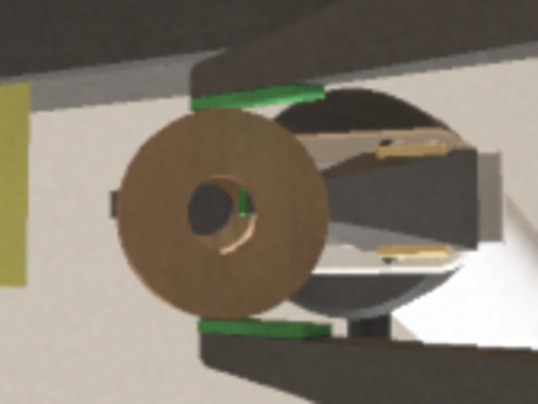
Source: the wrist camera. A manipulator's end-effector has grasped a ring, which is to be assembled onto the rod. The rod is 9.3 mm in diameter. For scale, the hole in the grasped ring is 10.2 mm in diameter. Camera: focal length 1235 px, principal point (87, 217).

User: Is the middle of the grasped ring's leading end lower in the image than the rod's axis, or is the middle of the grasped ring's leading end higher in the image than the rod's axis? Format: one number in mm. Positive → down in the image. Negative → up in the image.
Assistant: +1
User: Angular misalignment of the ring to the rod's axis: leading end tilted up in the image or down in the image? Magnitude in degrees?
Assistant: Hard to tell from this view: probably between 13 deg up and 17 deg down. I'd look again from closer, or from another side.
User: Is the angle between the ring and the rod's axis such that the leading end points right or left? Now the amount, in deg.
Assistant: Hard to tell from this view: somewhere between 35 deg left and 5 deg left. I'd look again from closer, or from another side.
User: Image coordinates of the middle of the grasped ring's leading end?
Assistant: (218, 215)
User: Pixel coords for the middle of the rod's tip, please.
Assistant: (203, 209)
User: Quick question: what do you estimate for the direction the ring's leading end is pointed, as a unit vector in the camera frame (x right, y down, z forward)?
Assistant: [-0.11, 0.06, 0.99]
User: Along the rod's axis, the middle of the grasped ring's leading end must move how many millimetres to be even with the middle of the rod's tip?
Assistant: Can't tell exactly when looking along the axis: about 31 to 54 mm. A look from the side would help.
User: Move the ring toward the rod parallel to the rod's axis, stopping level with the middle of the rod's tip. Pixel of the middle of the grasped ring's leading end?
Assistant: (232, 215)
